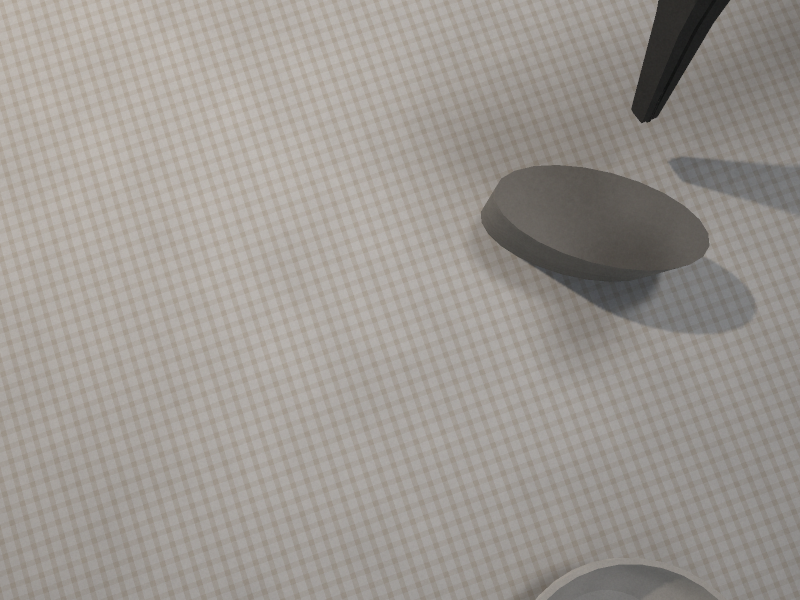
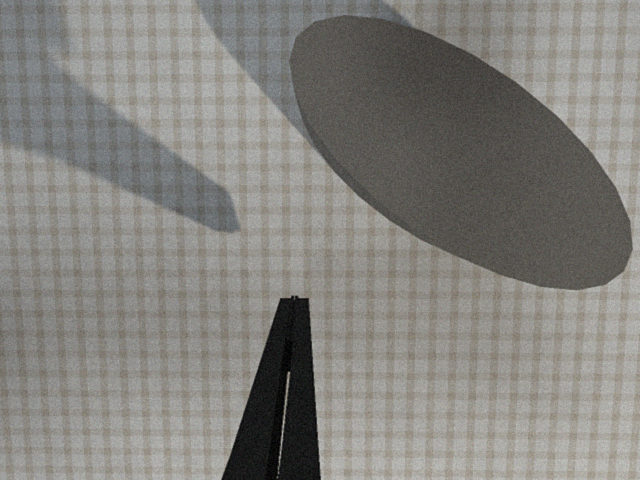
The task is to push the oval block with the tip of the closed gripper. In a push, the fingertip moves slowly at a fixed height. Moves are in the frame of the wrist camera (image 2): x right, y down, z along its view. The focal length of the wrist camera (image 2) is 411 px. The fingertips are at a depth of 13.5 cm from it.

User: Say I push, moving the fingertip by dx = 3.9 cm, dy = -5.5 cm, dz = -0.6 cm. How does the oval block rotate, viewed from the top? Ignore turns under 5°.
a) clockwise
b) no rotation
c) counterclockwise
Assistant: a

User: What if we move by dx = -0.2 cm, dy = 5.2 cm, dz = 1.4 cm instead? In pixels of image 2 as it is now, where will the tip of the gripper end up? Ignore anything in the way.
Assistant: [291, 446]
